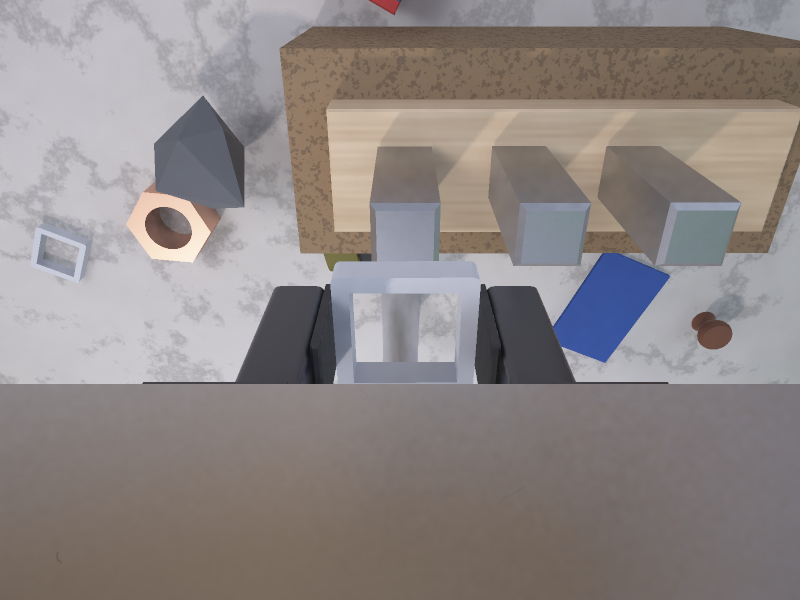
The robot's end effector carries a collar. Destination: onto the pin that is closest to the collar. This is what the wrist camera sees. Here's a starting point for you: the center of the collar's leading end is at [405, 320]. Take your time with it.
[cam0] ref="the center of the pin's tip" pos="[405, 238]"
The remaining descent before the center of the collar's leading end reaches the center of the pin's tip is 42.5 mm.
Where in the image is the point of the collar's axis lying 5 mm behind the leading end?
[405, 334]

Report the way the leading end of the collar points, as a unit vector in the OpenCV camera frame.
[0.00, -0.50, 0.87]

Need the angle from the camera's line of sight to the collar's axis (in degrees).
33

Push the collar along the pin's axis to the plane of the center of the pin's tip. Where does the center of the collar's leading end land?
[405, 234]

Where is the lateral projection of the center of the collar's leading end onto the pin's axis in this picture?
[405, 324]

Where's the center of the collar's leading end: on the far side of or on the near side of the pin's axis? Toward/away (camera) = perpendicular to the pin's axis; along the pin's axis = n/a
near side

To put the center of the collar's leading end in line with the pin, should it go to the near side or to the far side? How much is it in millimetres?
0.9 mm to the far side

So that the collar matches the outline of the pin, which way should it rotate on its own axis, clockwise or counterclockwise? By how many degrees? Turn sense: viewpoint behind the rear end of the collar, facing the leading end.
0°
